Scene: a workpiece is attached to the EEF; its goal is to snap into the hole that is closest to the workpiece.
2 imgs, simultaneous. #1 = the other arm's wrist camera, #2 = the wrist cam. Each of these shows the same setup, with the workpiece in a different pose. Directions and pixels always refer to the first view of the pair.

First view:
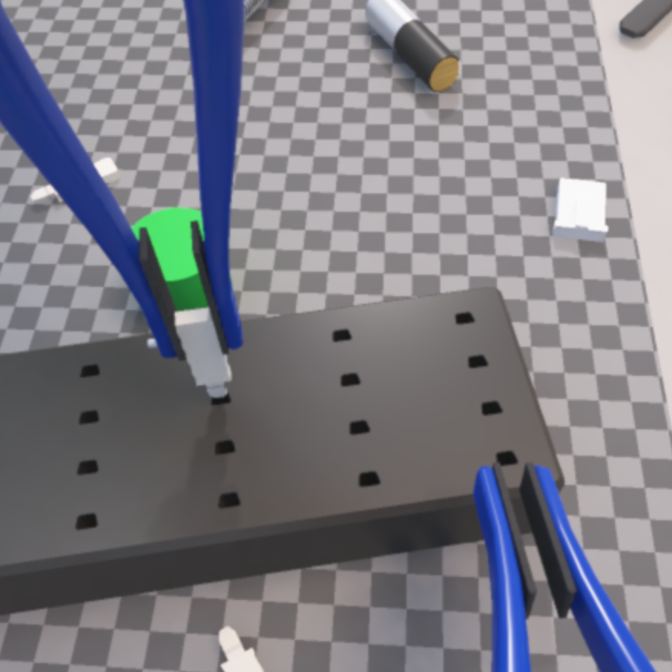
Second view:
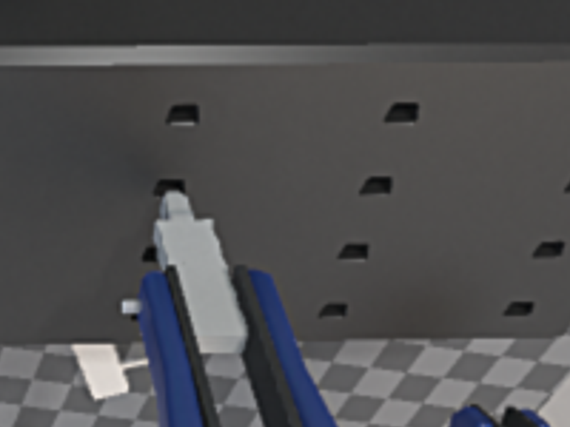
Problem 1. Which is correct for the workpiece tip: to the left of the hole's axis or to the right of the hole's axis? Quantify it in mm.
0.0 mm
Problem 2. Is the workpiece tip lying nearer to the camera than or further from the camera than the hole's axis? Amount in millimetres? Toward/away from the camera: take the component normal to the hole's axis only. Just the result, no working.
0.0 mm
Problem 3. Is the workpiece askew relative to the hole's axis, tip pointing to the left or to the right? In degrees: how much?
0°
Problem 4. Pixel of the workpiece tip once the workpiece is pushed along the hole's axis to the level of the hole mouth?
(220, 398)
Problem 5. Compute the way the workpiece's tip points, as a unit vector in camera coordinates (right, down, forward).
[0.03, 0.49, 0.87]

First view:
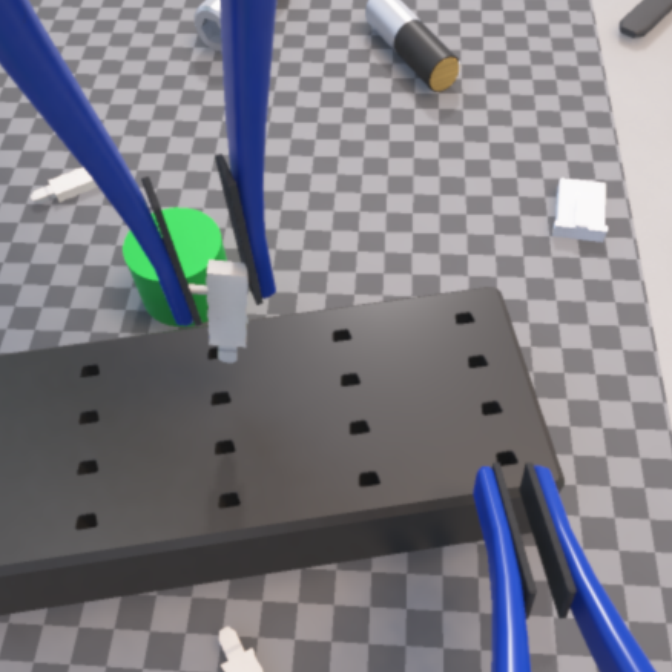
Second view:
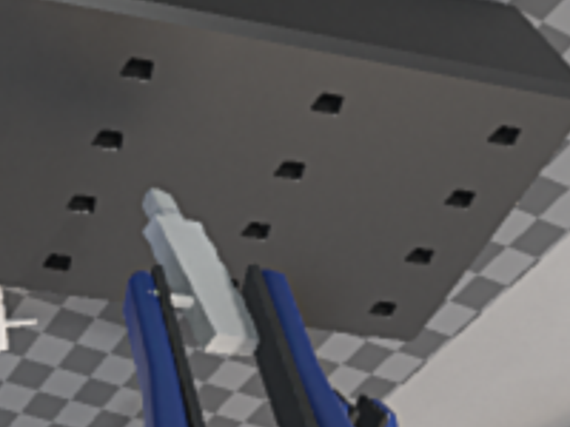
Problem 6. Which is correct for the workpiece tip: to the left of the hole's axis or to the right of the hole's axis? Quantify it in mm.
right, 4.4 mm
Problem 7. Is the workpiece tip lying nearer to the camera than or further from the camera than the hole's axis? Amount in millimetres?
further, 0.4 mm
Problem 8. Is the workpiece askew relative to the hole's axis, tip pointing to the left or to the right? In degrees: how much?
left, 9°
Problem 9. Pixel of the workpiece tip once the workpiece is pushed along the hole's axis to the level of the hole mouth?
(237, 391)
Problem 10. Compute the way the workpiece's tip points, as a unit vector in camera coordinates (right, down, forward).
[-0.13, 0.50, 0.86]
